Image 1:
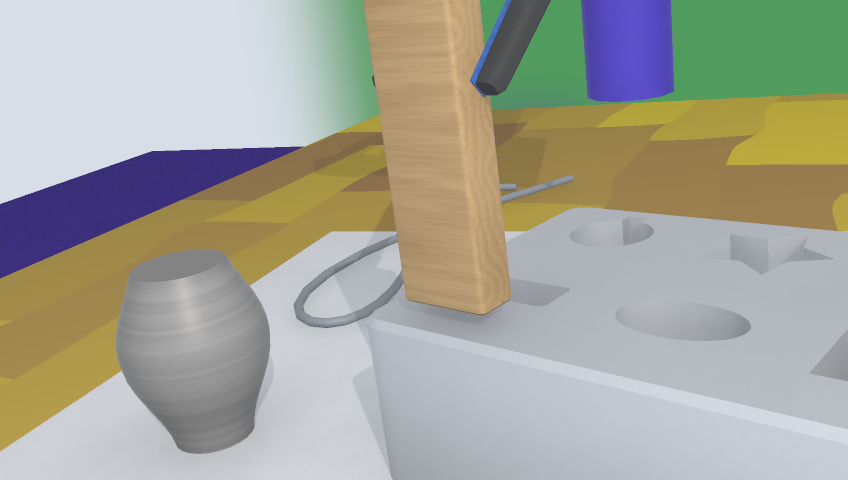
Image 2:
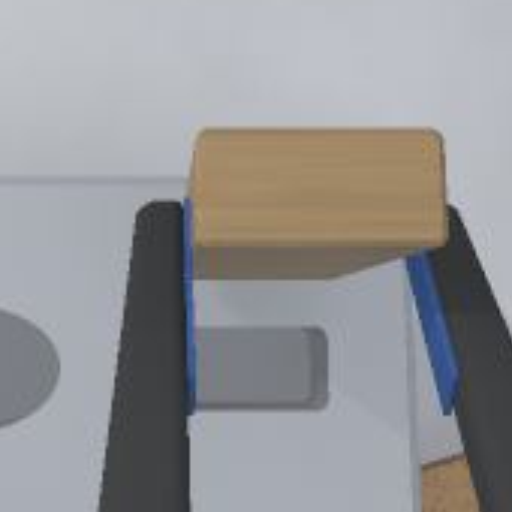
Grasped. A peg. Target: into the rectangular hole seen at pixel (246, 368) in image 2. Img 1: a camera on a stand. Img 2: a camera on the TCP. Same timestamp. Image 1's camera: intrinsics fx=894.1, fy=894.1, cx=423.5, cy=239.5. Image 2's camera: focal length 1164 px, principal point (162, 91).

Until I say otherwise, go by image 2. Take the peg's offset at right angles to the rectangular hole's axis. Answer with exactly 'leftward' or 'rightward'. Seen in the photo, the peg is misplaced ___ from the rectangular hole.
rightward
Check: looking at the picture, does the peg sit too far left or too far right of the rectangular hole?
Too far right
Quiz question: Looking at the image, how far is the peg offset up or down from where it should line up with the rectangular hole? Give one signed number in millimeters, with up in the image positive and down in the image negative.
+19.8 mm
